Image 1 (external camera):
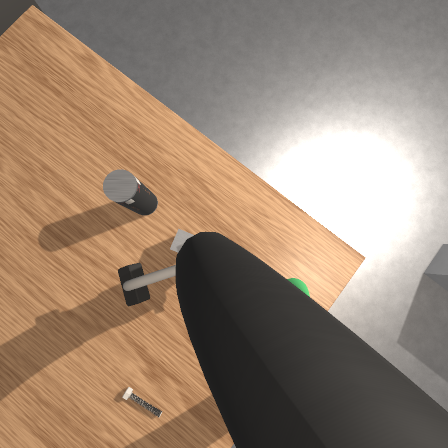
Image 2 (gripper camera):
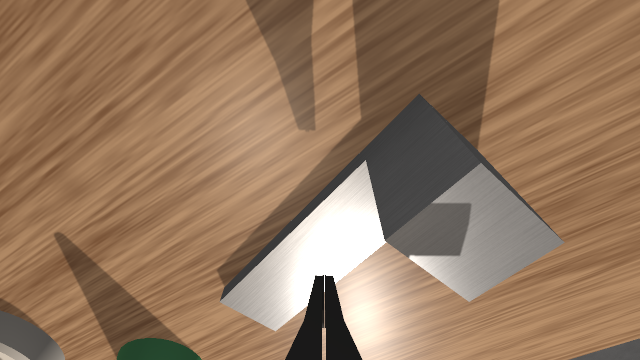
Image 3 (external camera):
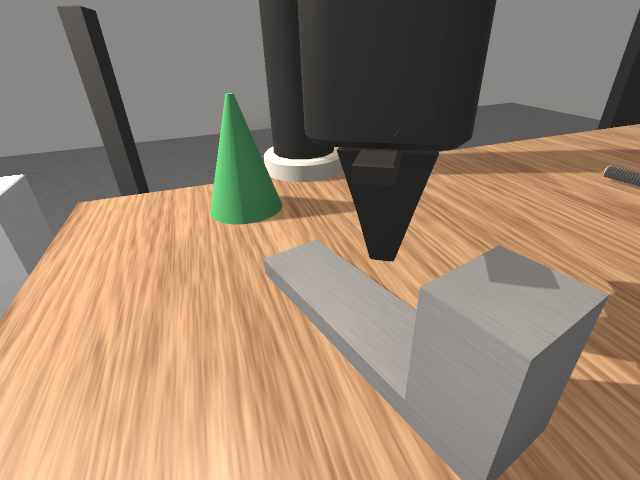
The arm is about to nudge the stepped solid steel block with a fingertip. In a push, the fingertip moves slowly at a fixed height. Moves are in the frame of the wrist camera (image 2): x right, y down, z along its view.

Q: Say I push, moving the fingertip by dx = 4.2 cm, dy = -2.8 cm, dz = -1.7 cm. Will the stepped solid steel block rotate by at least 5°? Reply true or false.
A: false

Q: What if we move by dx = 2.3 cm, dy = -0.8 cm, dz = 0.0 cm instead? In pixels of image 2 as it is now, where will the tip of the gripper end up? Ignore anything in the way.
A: (378, 264)

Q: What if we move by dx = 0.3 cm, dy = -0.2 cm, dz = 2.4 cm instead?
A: (329, 264)

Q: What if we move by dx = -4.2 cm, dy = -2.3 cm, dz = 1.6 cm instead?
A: (234, 222)

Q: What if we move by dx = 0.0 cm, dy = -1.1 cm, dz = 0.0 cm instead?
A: (324, 257)
